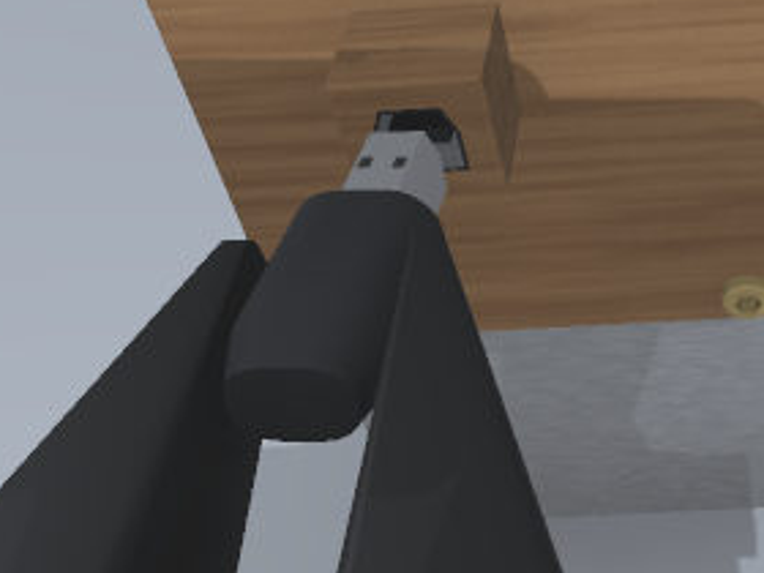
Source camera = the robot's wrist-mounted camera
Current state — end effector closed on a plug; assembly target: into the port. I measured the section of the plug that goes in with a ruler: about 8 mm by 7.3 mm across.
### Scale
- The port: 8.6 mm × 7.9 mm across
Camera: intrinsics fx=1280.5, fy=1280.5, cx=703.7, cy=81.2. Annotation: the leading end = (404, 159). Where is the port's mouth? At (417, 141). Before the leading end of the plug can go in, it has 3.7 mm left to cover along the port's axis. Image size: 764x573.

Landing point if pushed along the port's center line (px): (410, 136)
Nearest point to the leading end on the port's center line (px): (411, 164)
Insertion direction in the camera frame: [0.00, -0.62, 0.79]
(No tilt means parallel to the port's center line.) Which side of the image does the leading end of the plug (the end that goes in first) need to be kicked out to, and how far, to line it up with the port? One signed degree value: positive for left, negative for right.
6°
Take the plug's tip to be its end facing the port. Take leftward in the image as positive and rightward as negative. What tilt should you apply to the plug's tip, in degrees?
6°
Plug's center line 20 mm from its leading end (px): (347, 285)
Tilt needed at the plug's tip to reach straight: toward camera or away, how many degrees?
Toward, 5°
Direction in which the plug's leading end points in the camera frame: [0.06, -0.52, 0.85]
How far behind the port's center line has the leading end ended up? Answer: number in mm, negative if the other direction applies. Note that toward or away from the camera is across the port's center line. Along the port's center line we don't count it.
0
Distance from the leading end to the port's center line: 1 mm
